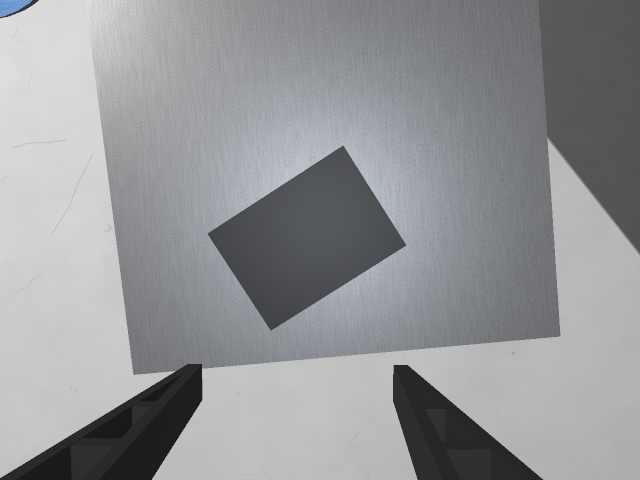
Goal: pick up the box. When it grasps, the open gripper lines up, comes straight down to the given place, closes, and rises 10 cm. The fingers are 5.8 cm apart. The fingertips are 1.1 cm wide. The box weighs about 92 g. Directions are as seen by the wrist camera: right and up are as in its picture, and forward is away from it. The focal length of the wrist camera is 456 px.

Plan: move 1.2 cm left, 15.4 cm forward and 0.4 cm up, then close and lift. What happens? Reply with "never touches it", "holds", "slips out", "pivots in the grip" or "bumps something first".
slips out

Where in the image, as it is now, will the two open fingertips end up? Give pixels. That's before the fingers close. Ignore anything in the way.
[246, 301] and [336, 301]

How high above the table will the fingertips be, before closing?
3.6 cm

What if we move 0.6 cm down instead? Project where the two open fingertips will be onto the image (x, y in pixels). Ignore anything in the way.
[202, 401] and [393, 402]

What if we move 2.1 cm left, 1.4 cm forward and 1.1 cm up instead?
[149, 334] and [322, 335]

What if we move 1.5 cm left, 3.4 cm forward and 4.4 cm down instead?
[187, 469] and [339, 470]

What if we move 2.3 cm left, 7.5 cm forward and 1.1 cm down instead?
[195, 355] and [318, 355]

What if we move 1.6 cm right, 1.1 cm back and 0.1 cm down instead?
[248, 396] and [456, 397]

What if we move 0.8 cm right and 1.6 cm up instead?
[227, 327] and [418, 328]

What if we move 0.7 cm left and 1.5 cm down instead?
[179, 429] and [370, 431]
